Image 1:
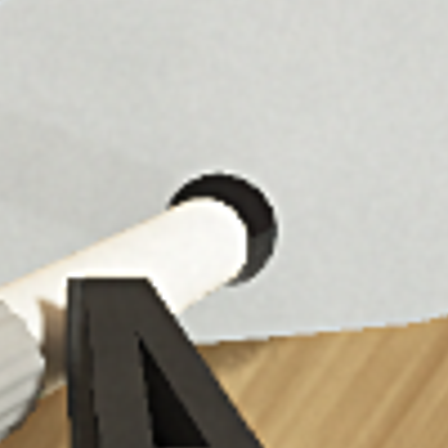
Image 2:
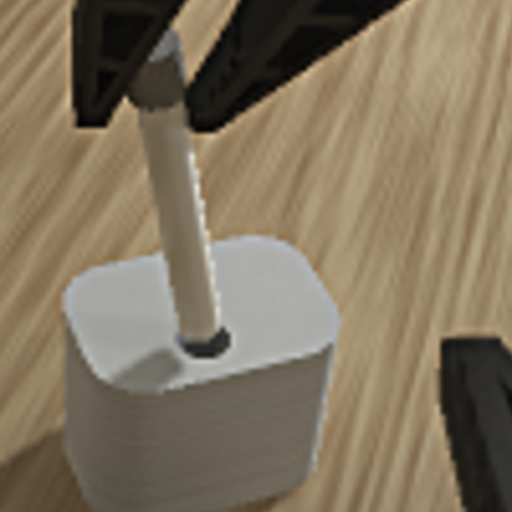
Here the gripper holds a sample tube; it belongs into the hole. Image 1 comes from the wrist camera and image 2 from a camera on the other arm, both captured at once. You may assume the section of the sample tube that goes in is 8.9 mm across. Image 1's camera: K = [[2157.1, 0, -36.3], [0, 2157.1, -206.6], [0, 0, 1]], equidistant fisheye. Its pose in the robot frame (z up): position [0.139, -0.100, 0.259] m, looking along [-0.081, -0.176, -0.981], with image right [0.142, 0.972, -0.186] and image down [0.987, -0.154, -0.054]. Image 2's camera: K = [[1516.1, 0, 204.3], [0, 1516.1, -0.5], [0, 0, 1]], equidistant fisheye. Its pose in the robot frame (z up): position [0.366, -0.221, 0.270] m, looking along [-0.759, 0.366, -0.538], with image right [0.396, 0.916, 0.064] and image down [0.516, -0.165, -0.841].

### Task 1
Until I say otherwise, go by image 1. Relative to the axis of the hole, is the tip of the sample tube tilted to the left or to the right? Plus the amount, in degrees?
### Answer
Right, 11°
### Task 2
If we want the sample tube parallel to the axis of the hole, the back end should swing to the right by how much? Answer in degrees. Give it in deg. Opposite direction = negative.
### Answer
11
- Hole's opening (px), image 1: (219, 231)
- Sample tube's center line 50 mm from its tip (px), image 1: (31, 336)
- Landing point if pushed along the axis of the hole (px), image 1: (208, 236)
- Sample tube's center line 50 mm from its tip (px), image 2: (167, 144)
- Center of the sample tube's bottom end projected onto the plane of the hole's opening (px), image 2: (199, 341)
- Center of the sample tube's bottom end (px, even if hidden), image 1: (205, 242)
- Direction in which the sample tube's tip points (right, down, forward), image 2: [0.12, 0.81, 0.57]
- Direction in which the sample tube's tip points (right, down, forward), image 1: [0.37, 0.05, 0.93]
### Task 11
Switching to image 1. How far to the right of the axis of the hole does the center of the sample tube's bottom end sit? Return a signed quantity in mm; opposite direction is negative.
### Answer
-1.0
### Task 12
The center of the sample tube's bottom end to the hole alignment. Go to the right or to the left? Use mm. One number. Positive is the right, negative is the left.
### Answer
1.0
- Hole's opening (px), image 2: (203, 338)
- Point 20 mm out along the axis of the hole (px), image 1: (203, 263)
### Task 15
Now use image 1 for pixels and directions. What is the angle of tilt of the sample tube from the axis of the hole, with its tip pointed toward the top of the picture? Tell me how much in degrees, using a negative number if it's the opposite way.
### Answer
0
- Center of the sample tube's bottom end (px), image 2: (200, 327)
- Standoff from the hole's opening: 4.2 mm
